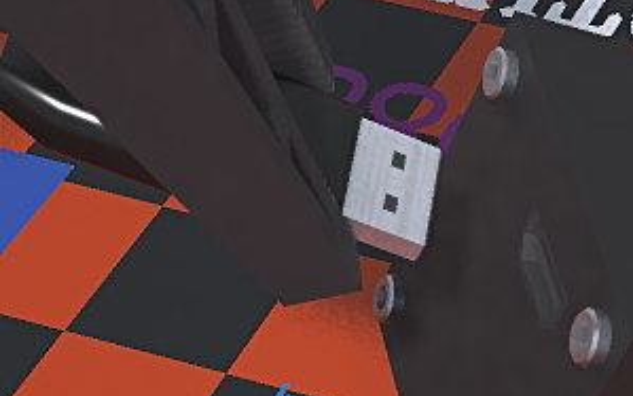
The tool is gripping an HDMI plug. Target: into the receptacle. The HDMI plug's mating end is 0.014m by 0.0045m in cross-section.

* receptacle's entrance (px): (540, 273)
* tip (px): (426, 210)
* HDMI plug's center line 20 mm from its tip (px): (233, 135)
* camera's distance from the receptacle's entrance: 23.3 cm
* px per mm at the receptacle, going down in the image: 9.0
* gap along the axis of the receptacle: 15.4 mm
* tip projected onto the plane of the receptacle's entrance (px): (560, 237)
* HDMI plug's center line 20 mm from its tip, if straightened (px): (233, 170)
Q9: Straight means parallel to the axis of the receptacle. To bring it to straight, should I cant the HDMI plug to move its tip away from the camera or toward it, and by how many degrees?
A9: Tip away from the camera, 11°
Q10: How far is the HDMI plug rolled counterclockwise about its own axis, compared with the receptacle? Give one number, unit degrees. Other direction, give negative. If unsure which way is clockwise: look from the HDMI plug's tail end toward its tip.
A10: -11
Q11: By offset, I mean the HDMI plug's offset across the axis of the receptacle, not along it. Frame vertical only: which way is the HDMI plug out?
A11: Toward the top
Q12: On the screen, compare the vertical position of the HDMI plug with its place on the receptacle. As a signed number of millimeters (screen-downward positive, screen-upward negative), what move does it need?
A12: +4.3 mm
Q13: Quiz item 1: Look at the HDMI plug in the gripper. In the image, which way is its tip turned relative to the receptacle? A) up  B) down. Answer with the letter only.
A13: B
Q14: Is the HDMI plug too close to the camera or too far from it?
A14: Too close
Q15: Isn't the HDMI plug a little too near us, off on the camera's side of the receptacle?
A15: Yes
